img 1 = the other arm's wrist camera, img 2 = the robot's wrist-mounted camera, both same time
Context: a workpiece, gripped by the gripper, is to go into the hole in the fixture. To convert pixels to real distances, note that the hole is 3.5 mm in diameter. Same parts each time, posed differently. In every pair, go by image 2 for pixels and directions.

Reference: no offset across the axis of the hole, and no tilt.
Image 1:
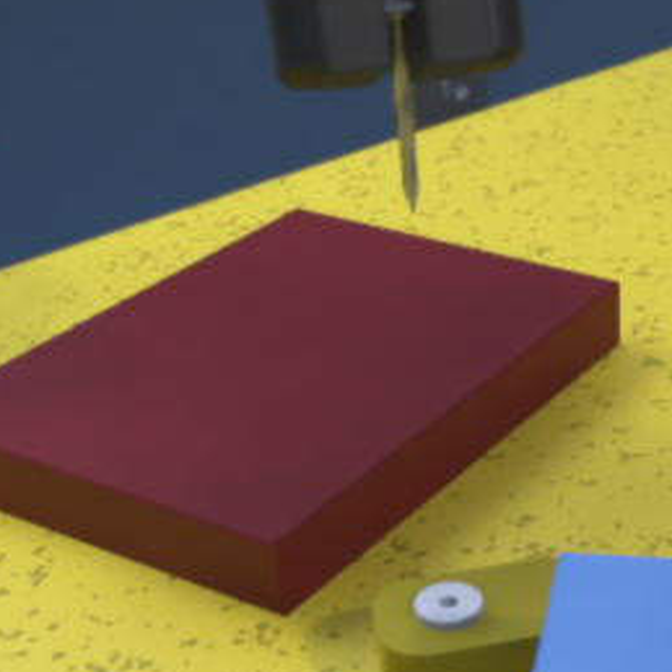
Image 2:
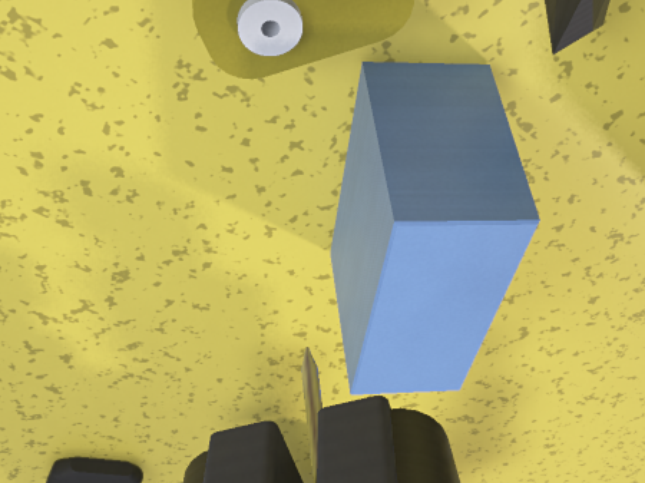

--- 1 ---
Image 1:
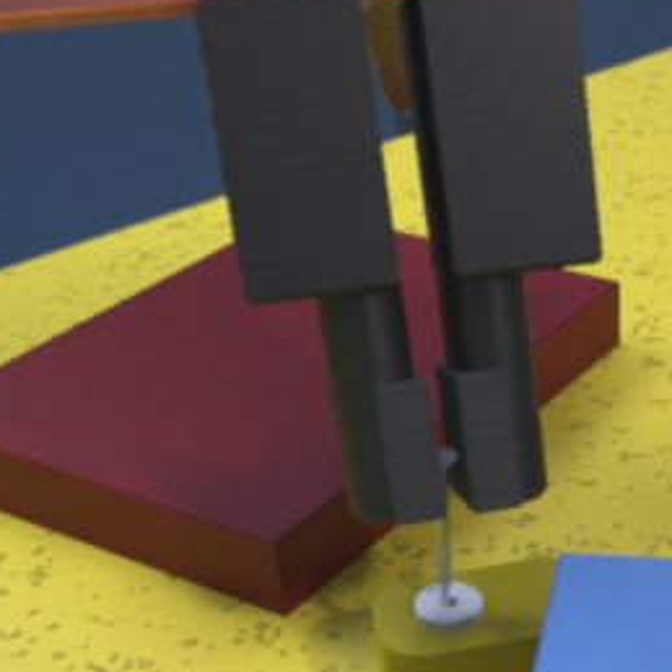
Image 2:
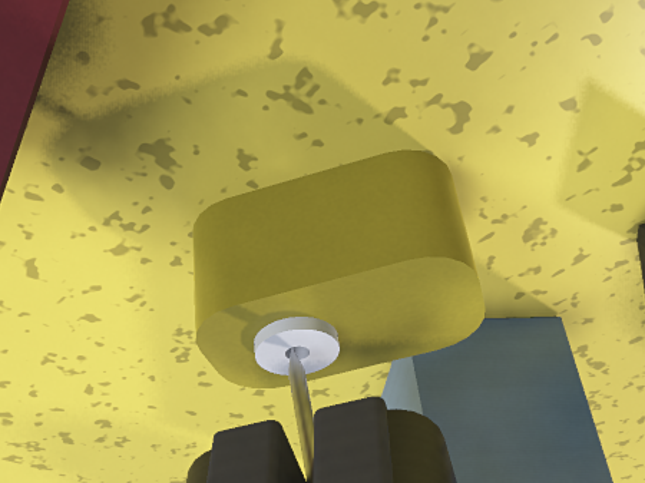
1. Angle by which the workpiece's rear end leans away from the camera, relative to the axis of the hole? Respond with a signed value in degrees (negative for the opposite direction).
+1
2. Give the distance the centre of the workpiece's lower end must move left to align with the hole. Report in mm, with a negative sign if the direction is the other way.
-0.6
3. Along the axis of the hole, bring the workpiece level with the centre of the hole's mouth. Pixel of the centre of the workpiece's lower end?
(292, 348)

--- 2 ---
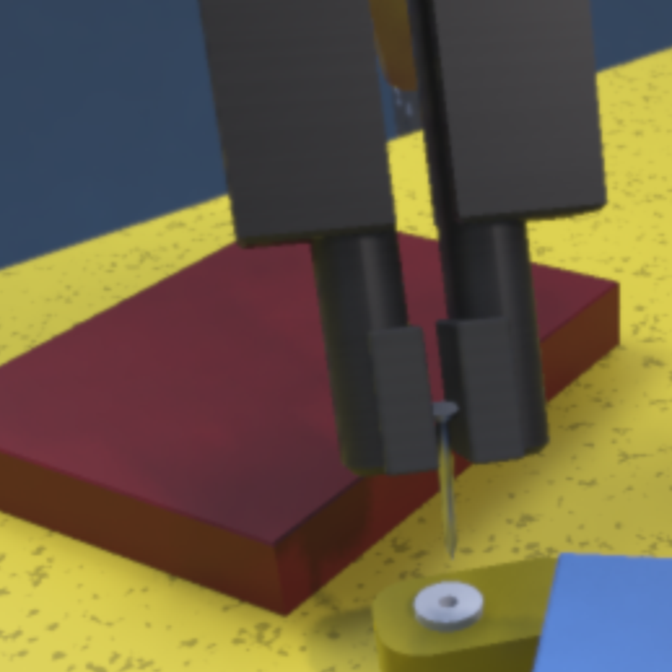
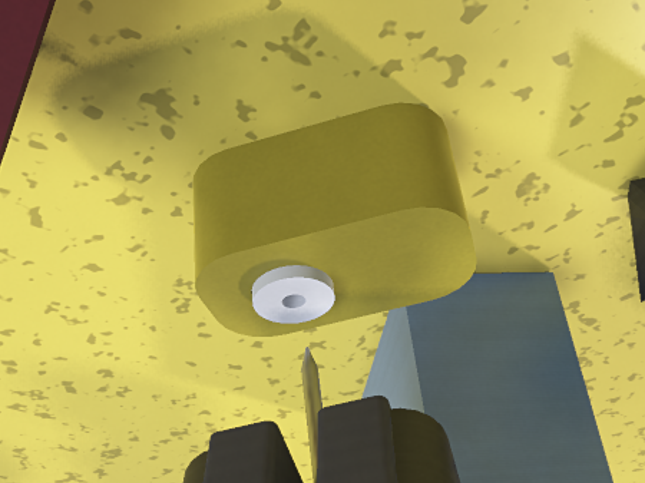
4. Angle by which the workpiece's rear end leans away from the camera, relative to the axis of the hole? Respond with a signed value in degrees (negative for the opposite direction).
-2
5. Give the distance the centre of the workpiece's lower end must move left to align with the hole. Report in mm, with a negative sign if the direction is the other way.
+1.2
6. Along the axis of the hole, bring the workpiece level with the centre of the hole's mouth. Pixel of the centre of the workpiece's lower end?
(301, 297)

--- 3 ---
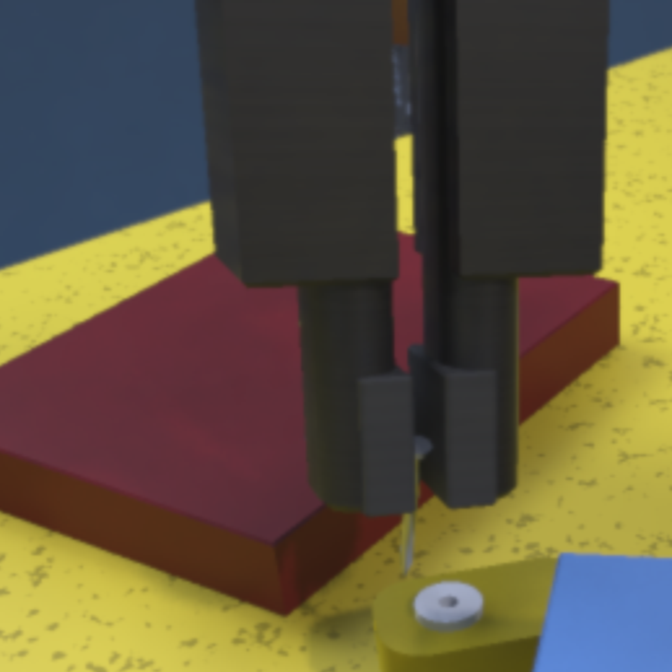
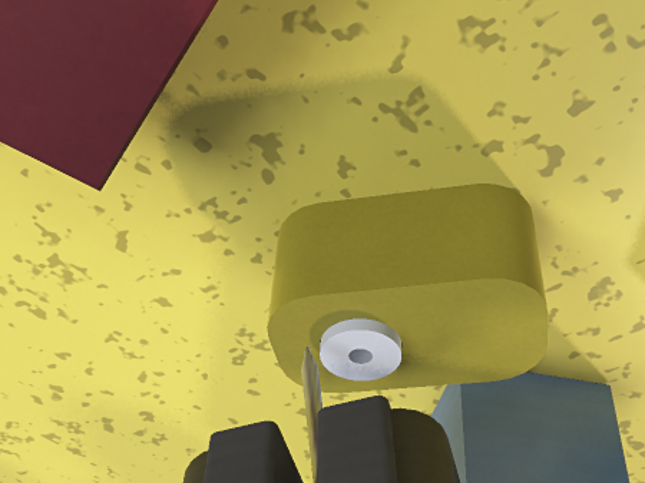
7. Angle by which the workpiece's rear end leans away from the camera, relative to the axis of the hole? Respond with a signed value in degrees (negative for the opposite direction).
+6
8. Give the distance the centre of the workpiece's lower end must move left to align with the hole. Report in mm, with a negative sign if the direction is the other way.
-7.6
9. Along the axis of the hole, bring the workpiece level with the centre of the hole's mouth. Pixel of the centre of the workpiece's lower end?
(308, 333)

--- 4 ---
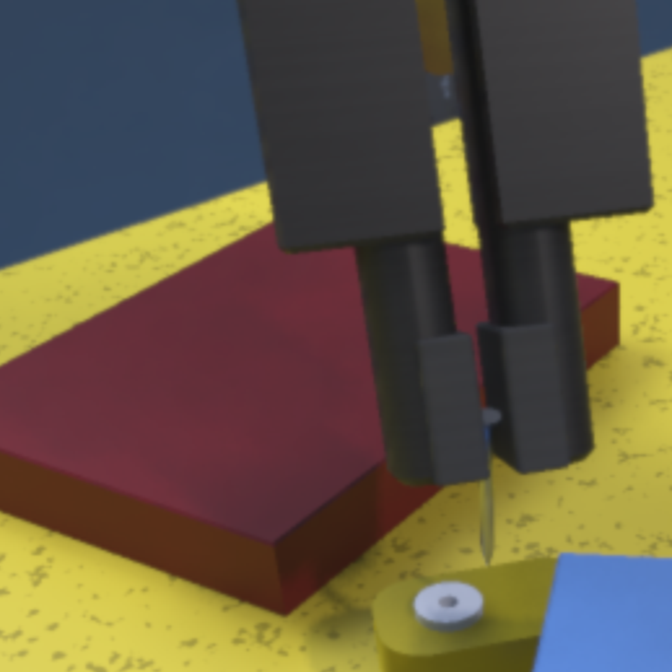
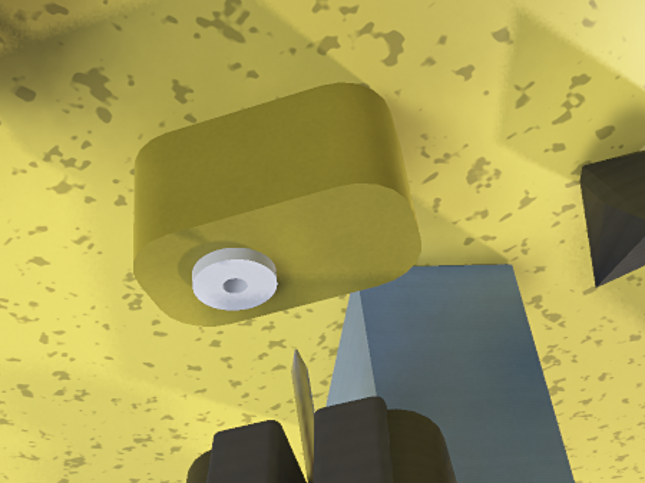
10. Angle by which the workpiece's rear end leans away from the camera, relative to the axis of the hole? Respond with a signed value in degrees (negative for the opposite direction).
-1
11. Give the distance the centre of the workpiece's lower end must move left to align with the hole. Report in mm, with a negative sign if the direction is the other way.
+7.7
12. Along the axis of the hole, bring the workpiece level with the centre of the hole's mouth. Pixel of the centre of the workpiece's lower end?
(290, 293)

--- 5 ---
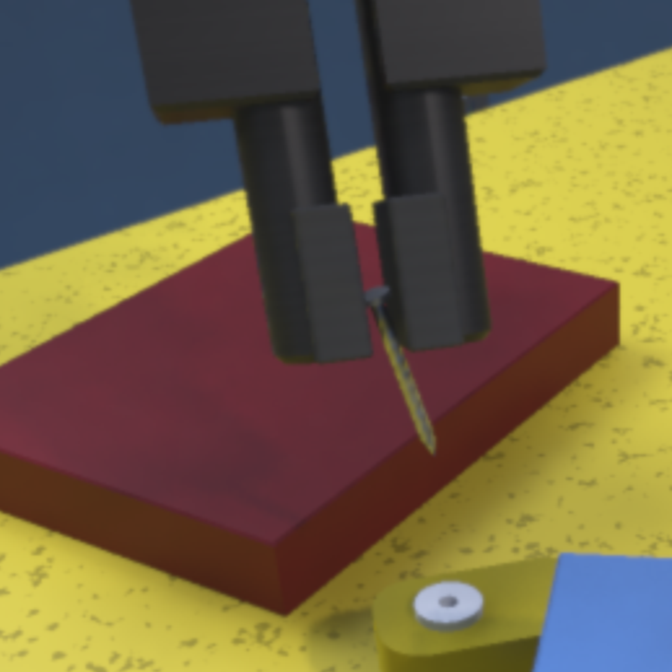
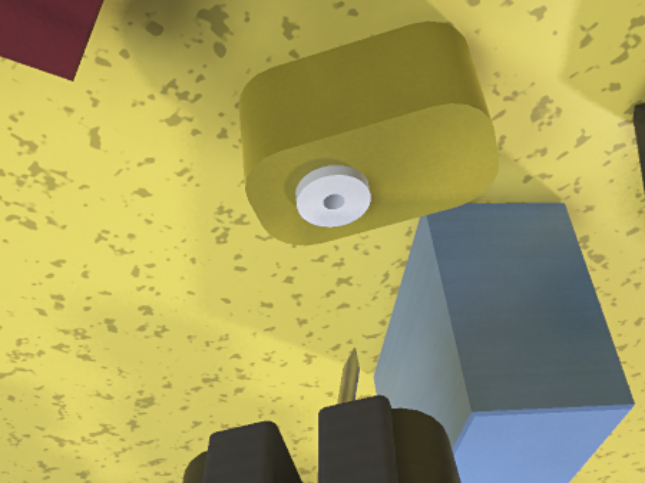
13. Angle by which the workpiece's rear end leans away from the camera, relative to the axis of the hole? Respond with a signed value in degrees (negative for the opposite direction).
-4
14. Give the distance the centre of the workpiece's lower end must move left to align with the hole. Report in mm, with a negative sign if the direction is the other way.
-0.2
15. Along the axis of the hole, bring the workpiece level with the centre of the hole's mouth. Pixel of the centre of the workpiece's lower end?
(331, 195)
